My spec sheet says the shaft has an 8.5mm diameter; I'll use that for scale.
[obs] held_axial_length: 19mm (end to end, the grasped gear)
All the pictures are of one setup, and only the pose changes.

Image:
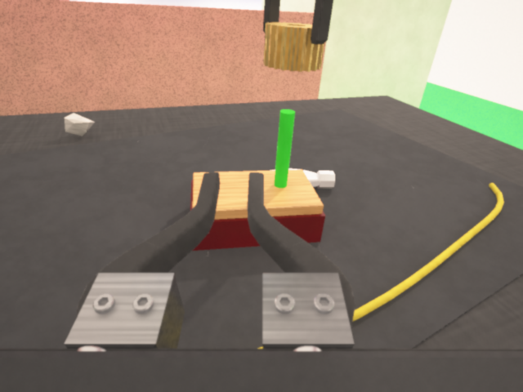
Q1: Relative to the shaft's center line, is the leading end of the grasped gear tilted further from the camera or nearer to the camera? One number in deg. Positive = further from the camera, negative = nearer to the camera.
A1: 0

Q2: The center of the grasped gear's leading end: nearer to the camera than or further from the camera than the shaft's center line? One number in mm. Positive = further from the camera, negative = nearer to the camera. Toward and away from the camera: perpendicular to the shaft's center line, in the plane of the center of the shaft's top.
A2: 0.0

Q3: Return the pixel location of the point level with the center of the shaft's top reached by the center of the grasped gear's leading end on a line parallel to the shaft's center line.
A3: [287, 111]

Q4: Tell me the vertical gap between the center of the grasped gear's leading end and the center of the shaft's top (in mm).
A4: 24.8

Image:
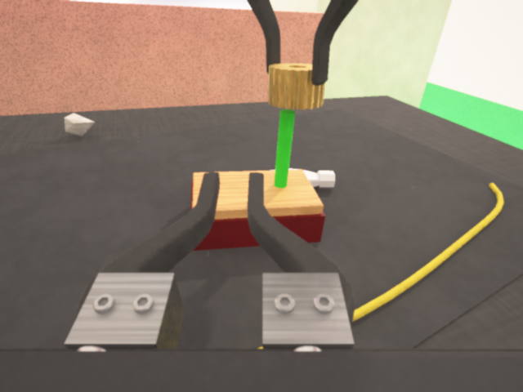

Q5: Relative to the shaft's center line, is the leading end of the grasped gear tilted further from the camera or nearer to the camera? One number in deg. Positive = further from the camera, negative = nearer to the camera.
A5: -3

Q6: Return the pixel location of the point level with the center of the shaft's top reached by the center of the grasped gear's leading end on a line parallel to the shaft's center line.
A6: [294, 112]

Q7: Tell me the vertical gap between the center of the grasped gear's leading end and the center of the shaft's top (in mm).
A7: 5.1

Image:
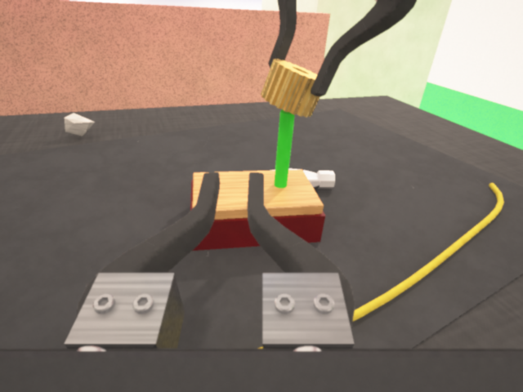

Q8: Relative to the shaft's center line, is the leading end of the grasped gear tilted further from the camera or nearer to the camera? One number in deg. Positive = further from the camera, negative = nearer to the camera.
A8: -3

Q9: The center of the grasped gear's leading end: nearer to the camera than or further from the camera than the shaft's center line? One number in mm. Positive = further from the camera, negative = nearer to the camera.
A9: -3.0

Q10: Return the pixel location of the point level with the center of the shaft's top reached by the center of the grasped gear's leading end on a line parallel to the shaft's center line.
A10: [285, 113]

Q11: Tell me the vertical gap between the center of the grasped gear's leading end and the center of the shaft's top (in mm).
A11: 4.8

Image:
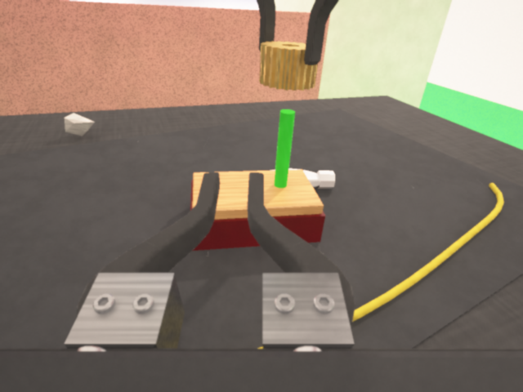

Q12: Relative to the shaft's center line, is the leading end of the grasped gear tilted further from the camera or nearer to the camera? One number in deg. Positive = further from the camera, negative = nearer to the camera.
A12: 0

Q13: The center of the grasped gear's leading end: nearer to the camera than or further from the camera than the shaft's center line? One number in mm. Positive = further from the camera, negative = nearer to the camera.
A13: 0.7

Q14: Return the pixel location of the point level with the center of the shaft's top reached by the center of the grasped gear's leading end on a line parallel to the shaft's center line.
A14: [284, 110]

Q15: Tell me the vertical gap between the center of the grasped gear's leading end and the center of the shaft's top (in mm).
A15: 15.3

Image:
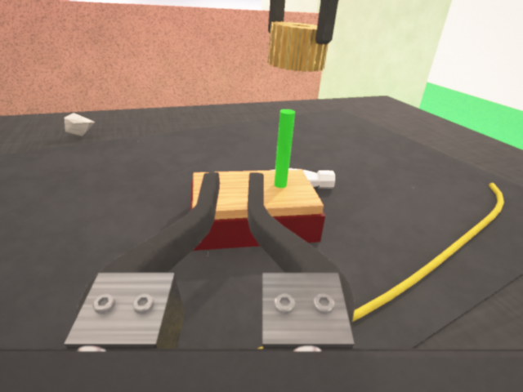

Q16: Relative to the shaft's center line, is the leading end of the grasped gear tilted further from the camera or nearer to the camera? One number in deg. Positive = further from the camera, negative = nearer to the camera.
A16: 1

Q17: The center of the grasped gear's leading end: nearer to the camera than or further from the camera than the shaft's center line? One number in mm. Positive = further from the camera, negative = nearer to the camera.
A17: 3.4

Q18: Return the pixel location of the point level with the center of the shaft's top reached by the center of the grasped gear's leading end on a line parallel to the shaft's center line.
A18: [291, 110]

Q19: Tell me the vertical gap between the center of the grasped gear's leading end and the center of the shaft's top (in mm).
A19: 24.6

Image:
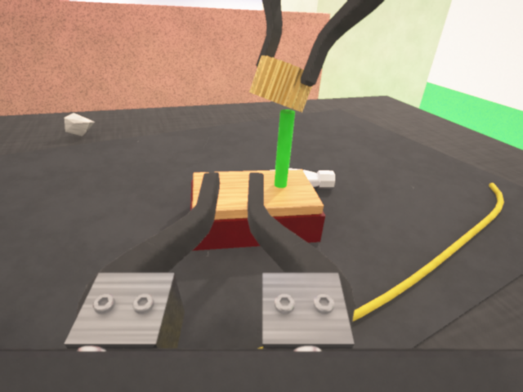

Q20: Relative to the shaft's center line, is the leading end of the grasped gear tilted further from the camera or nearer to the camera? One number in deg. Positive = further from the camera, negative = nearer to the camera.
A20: -15

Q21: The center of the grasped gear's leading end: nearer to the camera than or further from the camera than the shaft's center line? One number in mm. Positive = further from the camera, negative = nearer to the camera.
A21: -6.6

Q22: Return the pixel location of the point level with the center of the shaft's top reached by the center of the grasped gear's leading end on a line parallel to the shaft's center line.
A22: [274, 114]

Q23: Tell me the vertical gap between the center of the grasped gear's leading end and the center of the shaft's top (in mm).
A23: 6.6

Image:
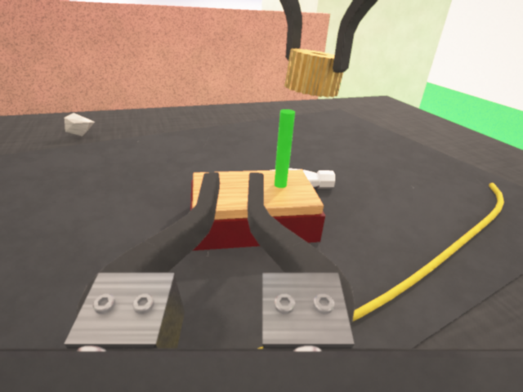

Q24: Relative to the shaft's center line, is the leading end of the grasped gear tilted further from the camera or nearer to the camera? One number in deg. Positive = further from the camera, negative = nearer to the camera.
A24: -3

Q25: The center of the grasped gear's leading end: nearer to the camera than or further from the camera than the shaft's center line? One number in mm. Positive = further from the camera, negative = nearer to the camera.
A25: 6.7

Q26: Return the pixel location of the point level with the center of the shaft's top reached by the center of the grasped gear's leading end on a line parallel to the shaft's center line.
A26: [308, 110]

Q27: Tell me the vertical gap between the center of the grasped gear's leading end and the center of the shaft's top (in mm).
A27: 11.5

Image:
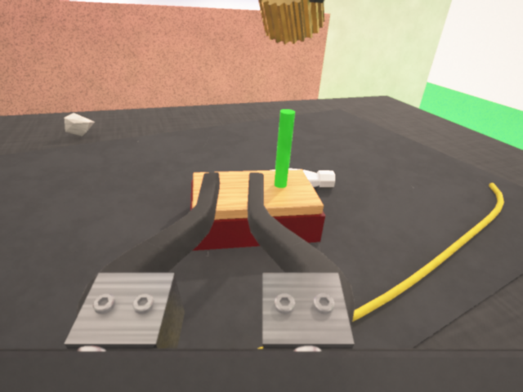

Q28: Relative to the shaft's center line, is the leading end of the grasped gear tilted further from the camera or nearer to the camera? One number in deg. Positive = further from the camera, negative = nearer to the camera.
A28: 30

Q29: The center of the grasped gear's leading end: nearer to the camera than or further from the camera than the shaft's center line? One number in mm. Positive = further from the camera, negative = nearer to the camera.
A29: 2.7

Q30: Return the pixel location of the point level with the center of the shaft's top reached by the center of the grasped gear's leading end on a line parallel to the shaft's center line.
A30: [285, 110]

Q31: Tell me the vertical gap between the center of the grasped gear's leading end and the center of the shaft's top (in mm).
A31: 44.2
